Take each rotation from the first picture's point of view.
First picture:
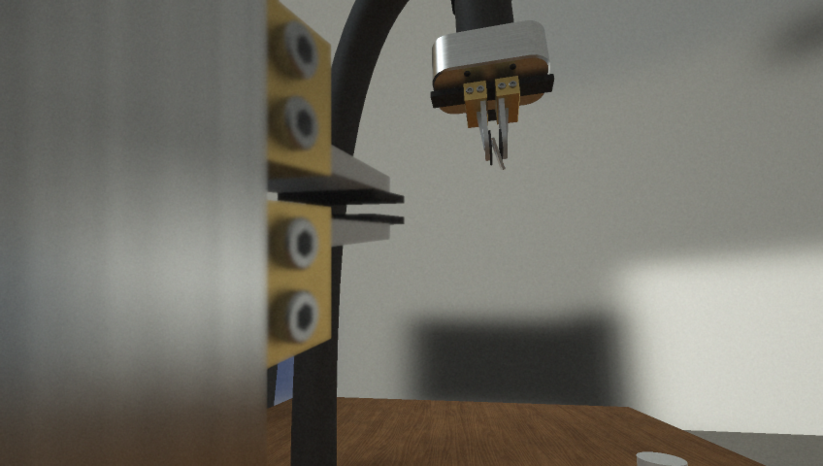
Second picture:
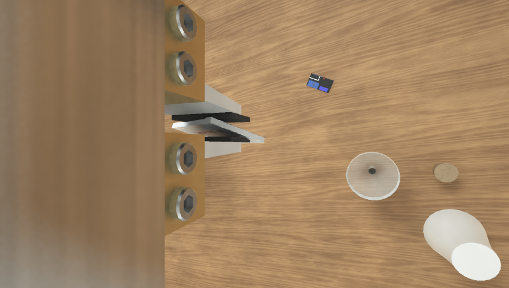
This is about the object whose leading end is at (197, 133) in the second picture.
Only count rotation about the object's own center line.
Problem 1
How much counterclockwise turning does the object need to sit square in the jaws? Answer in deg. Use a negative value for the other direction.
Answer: -15.3
